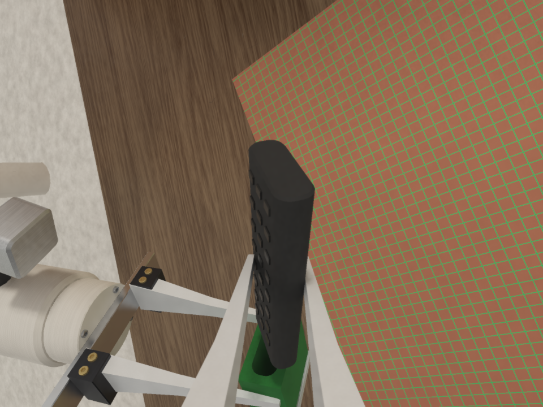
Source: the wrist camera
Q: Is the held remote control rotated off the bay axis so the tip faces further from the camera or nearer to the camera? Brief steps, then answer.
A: Tip at (275, 336)
50 mm back along its center line: (276, 278)
If it were straight, that would be at (256, 273)
The difference has a component of 9.5 px nearer to the camera
At about 1.67 px/mm, that's 9.5 / 1.67 = 5.7 mm
Its rear end leans asin(5.7 / 50) = 7° that way, so its tip points further from the camera
Answer: Further

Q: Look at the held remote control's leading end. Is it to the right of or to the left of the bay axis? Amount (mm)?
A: Right, 3.7 mm

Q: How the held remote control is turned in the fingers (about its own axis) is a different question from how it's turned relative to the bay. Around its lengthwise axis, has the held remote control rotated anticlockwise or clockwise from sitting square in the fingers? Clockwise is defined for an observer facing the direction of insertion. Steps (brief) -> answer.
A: Across its tip, its midline runs from (264, 340) to (285, 333)
Square in the fingers, that would run from (264, 336) to (286, 337)
So it's rolled about 21° anticlockwise
Answer: Anticlockwise

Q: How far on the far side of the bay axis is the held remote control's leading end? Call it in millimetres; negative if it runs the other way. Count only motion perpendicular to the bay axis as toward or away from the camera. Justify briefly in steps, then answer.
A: Tip at (275, 336), bay at (270, 344)
Gap along the axis ≈ 20.0 mm
Pushed straight in, it lands at (281, 356)
Its miss has a component of 14.7 px nearer to the camera
Scale that way ≈ 1.58 px/mm
Offset = 14.7 / 1.58 = 9.3 mm
Answer: -9.3

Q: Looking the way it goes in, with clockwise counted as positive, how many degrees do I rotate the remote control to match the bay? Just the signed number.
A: +35

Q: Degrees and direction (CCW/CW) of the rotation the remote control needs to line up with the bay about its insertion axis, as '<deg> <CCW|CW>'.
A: 35 CW

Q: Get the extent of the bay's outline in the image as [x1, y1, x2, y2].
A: [252, 317, 288, 376]

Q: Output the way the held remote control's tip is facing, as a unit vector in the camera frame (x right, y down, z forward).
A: [0.00, 0.76, 0.65]

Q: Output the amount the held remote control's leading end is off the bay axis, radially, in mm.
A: 10.0 mm
